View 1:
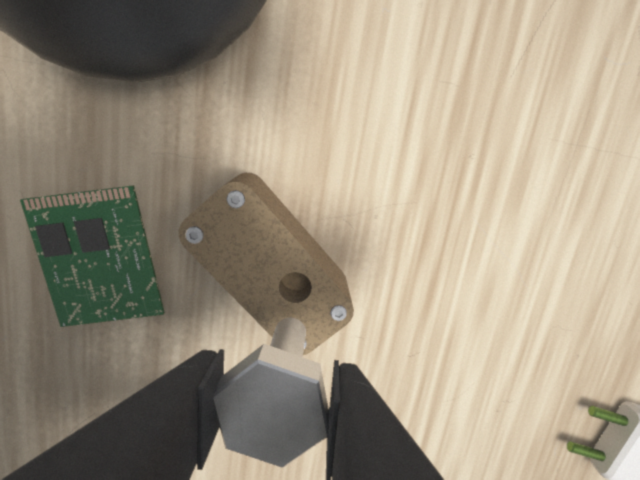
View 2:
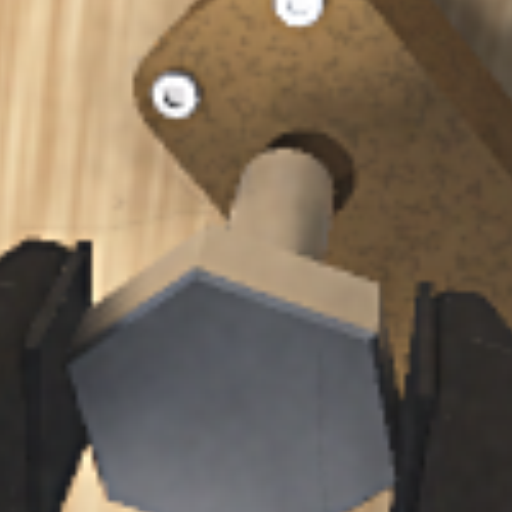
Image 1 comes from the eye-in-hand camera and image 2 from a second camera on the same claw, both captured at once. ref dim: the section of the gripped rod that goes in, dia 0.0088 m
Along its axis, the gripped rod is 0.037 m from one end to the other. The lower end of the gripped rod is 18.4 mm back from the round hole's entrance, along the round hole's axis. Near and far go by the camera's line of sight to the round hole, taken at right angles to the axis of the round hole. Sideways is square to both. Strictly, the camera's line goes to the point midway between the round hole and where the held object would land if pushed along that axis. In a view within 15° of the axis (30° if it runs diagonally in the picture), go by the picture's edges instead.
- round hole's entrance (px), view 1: (295, 287)
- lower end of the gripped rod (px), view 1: (290, 332)
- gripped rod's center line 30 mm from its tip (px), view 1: (275, 395)
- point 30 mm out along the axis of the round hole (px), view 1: (291, 333)
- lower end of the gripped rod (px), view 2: (286, 192)
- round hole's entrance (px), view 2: (306, 175)
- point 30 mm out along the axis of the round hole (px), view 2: (254, 305)
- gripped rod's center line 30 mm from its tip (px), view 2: (245, 370)
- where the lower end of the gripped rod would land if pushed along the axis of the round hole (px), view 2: (315, 124)
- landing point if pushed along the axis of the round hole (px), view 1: (292, 304)
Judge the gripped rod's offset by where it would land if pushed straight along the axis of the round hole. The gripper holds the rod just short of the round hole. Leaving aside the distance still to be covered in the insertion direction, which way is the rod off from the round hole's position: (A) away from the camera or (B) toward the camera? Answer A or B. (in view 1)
A
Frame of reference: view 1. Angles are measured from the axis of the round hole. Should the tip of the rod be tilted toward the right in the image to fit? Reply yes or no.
no
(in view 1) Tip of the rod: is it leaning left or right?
Right.
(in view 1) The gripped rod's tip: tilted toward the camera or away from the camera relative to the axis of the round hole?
away
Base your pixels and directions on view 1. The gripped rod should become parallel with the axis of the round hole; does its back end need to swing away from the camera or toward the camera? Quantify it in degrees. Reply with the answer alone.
away, 2°
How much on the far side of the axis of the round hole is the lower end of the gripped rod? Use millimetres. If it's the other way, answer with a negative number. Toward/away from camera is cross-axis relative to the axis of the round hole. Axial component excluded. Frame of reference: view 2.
-5.9
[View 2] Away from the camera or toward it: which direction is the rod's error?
Toward the camera.
